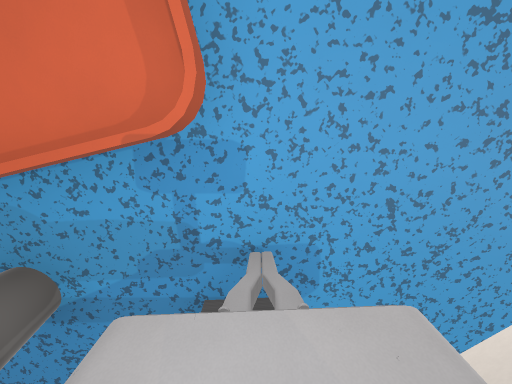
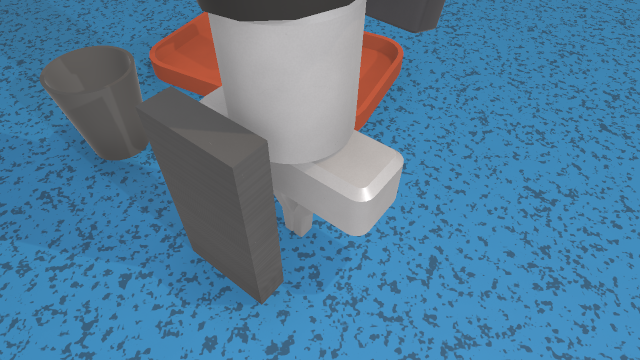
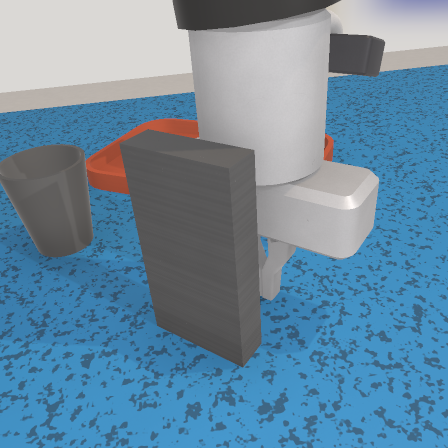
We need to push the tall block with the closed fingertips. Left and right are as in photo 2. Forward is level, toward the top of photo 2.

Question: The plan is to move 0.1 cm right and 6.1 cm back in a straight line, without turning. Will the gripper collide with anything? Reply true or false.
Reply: true
